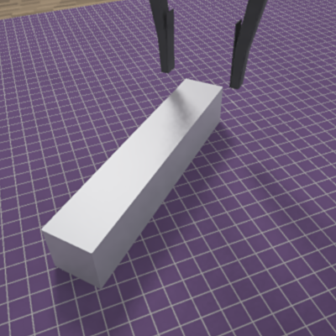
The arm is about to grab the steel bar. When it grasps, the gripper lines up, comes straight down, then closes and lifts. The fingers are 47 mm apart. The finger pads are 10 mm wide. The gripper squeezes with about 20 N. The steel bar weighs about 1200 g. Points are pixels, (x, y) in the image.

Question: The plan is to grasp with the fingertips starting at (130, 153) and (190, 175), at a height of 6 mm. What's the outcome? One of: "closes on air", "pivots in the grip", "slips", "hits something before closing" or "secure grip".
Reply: secure grip
